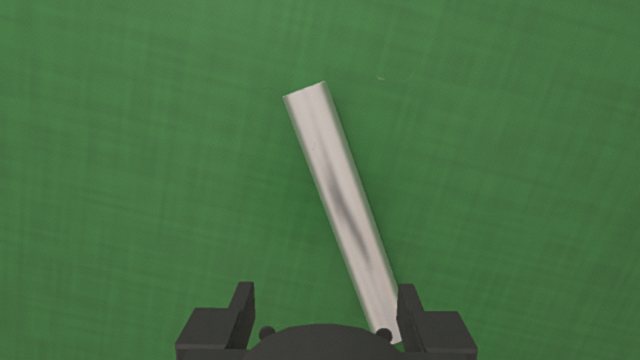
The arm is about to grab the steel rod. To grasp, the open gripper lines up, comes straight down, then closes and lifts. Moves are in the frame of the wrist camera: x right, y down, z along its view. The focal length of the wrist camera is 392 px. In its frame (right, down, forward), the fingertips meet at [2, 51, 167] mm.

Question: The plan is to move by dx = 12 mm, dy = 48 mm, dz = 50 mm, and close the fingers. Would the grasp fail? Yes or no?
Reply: Yes
